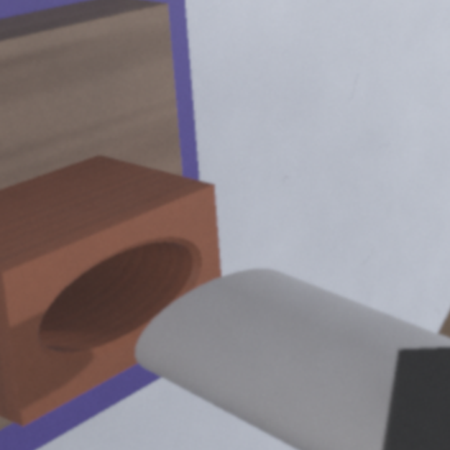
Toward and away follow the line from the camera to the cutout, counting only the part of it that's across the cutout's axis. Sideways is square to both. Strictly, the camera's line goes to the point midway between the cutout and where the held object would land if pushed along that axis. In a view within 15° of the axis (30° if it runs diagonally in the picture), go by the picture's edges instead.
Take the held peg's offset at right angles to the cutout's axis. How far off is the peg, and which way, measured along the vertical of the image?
1.3 mm toward the top
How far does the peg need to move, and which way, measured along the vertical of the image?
1.3 mm toward the bottom
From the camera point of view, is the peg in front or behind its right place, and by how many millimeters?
Behind, 5.0 mm
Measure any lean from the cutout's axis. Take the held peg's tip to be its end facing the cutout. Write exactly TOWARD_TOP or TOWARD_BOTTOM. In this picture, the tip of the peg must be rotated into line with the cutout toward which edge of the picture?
TOWARD_BOTTOM
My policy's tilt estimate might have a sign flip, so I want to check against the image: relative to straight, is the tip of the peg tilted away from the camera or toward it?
The tip is tilted away from the camera.
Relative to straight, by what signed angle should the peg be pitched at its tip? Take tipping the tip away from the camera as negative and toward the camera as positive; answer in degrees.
+7°
